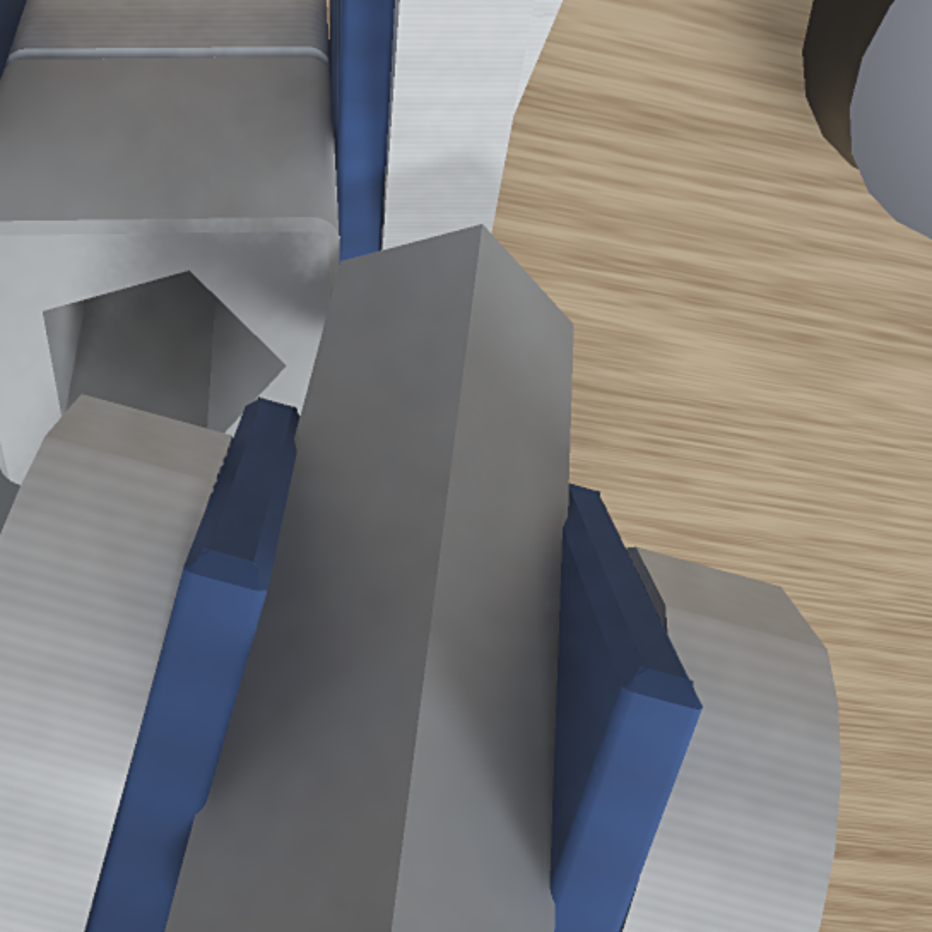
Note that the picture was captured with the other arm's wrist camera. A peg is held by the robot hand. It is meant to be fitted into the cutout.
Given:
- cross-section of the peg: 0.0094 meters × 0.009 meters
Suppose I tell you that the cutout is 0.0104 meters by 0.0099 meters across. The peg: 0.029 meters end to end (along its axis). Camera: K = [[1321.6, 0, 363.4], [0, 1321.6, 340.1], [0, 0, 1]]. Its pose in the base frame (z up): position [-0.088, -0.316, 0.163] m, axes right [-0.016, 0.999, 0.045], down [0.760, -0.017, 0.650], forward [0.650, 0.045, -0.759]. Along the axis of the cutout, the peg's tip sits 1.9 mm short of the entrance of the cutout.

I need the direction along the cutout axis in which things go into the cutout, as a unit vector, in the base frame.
[0.00, 0.00, -1.00]
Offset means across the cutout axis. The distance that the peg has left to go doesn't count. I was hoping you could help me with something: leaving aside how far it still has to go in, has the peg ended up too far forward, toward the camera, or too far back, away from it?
forward
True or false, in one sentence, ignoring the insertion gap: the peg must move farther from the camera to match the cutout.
True, it must move farther from the camera.
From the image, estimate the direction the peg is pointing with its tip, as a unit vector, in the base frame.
[0.01, 0.19, -0.98]
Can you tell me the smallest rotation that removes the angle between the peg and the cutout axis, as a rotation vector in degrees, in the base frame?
[-11, 1, 0]
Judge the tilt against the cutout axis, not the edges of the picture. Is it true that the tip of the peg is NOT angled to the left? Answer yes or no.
yes
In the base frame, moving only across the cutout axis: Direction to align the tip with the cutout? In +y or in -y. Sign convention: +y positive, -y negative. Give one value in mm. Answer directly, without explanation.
-12.0
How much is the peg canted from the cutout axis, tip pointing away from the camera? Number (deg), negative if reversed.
0
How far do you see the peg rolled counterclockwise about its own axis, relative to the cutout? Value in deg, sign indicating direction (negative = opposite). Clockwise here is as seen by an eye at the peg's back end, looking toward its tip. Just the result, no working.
6
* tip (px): (448, 315)
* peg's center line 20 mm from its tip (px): (383, 752)
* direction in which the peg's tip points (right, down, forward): [0.14, -0.63, 0.76]
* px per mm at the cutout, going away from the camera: 17.6
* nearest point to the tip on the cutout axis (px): (154, 399)
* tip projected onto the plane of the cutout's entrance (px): (444, 285)
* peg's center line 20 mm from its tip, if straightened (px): (514, 763)
